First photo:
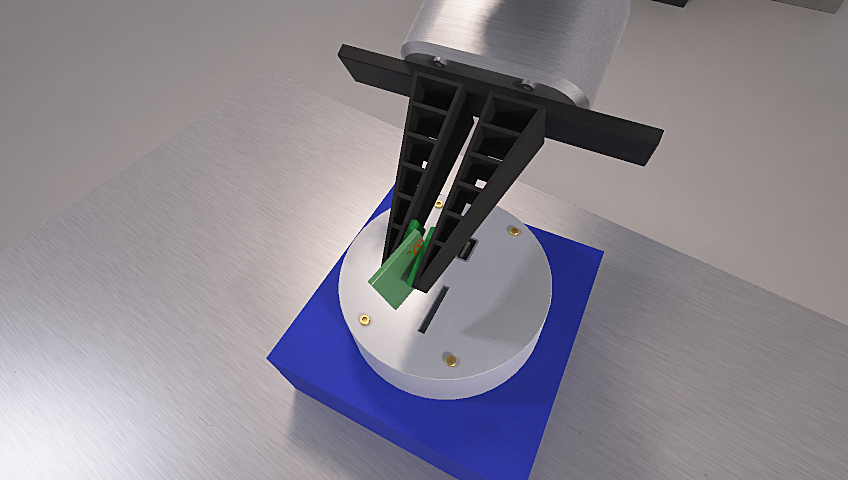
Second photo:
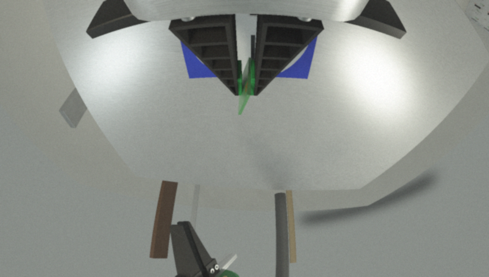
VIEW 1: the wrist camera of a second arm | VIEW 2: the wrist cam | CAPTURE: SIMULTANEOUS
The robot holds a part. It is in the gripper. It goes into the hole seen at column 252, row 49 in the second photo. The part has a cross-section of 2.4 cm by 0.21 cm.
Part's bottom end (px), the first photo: (414, 286)
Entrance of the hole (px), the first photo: (433, 308)
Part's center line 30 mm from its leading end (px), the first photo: (395, 258)
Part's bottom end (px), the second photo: (245, 68)
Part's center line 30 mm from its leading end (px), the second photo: (243, 103)
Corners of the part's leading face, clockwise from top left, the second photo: (248, 56), (251, 57), (243, 79), (240, 78)
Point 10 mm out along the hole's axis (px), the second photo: (253, 54)
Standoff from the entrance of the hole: 23.1 mm
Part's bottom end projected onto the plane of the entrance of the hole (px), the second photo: (246, 54)
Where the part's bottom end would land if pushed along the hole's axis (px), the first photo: (418, 312)
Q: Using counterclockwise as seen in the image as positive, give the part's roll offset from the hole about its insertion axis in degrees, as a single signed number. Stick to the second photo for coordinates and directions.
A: -15.4
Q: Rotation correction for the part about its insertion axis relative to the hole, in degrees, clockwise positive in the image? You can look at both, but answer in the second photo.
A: -15.4
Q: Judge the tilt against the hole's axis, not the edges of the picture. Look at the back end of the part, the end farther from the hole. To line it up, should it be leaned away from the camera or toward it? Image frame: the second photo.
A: Toward it
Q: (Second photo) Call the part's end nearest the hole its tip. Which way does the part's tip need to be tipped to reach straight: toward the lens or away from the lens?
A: Away from the lens, by 13.4°.
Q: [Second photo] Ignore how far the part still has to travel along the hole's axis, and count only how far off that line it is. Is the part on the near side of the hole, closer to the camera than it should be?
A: No
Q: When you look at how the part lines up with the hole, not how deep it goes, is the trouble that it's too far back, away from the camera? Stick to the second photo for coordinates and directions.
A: Yes
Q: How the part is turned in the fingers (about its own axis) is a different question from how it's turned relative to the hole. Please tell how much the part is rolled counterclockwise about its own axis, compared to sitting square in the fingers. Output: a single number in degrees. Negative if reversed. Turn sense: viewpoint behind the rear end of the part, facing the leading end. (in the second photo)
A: -14.6
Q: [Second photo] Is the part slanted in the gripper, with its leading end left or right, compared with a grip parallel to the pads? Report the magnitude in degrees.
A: Right, 2.2 deg
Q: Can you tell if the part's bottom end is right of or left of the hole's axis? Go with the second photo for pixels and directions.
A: Left
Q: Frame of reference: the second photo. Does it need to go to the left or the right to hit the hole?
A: right
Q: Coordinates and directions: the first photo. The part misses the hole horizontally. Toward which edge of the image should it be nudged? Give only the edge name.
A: right
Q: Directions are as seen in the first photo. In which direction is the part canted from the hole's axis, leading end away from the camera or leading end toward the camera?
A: Away
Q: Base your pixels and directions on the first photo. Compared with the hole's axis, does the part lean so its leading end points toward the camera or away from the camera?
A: Away
